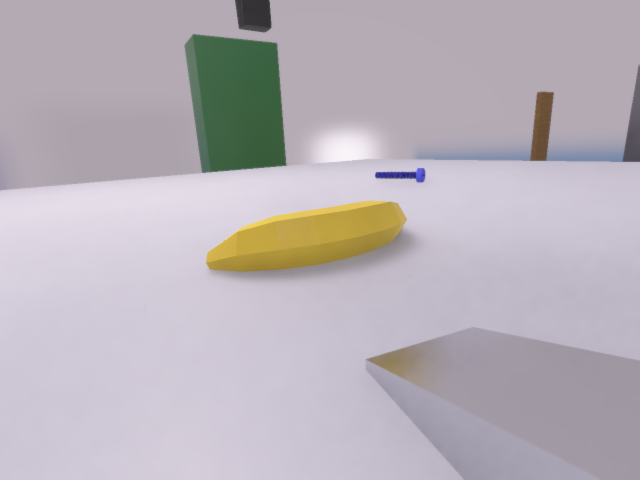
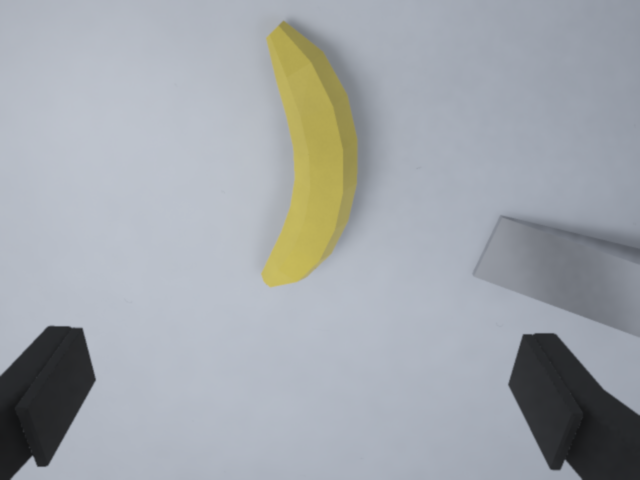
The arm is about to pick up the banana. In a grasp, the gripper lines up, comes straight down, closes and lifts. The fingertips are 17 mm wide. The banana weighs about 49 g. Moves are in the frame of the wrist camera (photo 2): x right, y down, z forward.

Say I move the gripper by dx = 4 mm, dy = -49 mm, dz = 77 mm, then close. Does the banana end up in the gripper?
No.

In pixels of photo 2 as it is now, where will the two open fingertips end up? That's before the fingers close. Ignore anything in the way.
[191, 189] and [446, 195]

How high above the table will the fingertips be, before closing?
32 mm

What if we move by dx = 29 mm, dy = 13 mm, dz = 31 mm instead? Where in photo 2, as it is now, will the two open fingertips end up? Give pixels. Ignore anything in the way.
[232, 372] and [566, 376]

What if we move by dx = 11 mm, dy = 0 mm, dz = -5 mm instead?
[129, 358] and [569, 364]
